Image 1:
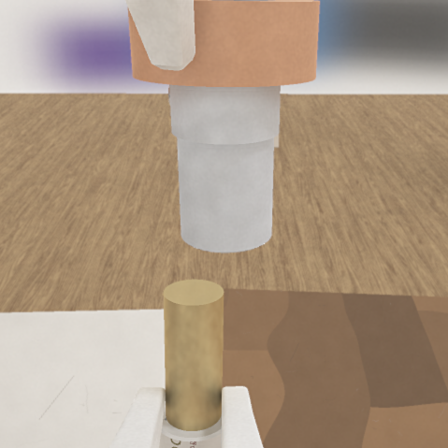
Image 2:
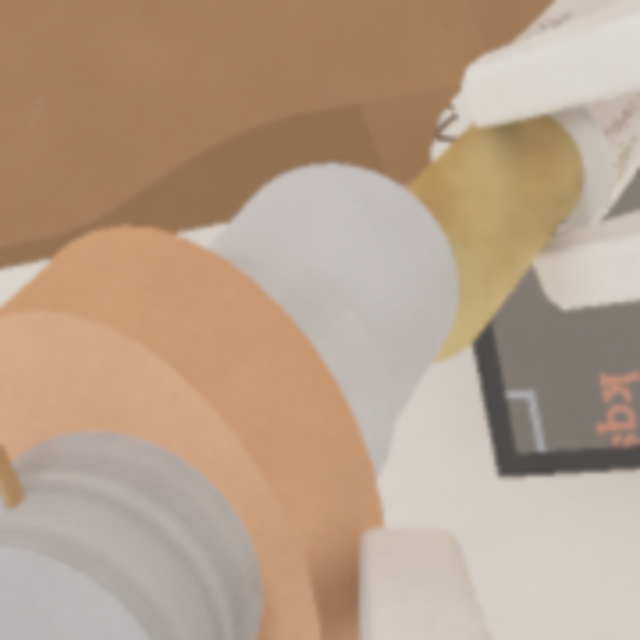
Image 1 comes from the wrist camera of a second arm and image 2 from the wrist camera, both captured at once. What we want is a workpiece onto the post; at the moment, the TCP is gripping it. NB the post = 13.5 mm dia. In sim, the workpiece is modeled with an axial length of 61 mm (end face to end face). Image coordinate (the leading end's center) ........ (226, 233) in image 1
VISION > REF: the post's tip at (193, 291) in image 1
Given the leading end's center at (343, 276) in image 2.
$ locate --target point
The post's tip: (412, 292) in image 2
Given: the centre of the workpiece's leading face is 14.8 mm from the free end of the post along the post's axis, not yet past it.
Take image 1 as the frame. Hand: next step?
Swing the workpiece's back end 4° further from the camera, pivoting on its leading end. Move the workpiece 7.0 mm to the left and 2.5 mm further from the camera. Then push it straight on.
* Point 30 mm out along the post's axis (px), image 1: (193, 160)
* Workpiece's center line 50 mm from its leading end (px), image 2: (96, 600)
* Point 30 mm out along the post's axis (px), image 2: (279, 445)
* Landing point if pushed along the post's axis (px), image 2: (405, 211)
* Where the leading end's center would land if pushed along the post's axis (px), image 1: (225, 296)
